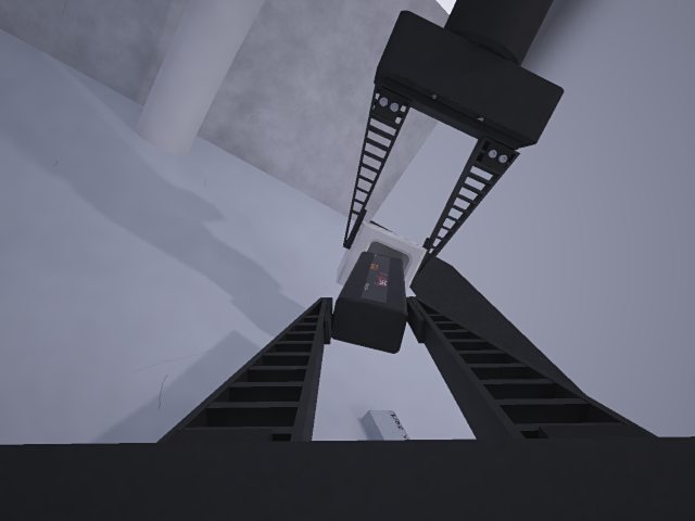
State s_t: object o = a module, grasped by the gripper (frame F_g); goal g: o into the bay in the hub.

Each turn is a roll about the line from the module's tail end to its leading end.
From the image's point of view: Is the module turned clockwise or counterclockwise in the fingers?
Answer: clockwise
